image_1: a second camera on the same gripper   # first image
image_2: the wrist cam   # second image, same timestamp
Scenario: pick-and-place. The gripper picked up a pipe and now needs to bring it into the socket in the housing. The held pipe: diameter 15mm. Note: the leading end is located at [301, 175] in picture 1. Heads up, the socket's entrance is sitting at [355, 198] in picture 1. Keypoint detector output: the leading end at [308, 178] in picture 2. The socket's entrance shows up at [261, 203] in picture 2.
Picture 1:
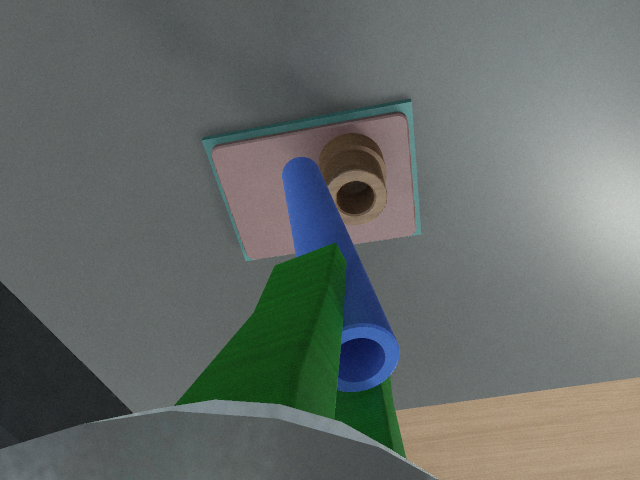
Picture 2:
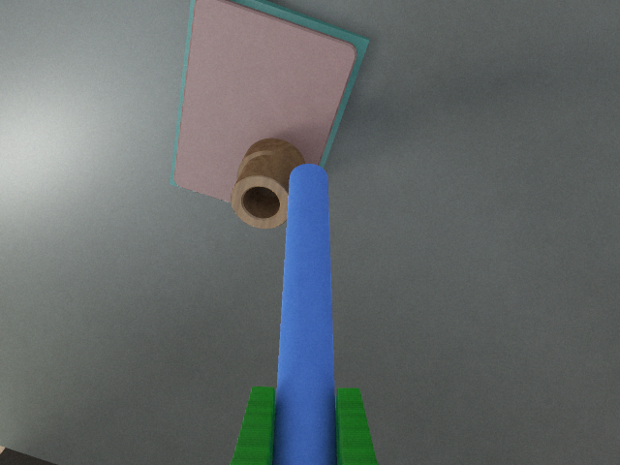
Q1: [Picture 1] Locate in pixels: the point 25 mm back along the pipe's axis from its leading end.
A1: [307, 197]
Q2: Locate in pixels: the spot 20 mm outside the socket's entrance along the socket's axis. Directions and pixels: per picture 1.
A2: [359, 226]
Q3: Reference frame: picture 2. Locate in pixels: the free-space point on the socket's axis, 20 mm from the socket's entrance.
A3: [250, 232]
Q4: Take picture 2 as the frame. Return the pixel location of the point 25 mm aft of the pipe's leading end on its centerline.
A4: [308, 225]
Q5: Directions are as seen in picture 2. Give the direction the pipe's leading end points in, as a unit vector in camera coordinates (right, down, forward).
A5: [0.01, -0.73, 0.68]
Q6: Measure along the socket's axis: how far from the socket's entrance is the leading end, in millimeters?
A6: 1.8 mm
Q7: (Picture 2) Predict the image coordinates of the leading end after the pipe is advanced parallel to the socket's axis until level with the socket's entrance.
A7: [309, 176]
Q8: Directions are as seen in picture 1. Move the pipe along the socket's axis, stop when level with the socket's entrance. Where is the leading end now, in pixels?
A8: [301, 173]
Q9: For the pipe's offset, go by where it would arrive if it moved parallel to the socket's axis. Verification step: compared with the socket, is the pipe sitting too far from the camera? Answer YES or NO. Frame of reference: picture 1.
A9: NO
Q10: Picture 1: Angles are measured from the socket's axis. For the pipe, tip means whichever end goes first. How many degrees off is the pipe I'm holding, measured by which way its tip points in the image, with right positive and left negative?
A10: -8°
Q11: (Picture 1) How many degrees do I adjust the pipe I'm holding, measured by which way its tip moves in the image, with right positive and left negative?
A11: 8°
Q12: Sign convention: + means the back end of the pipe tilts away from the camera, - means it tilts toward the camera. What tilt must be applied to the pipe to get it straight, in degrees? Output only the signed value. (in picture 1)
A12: +10
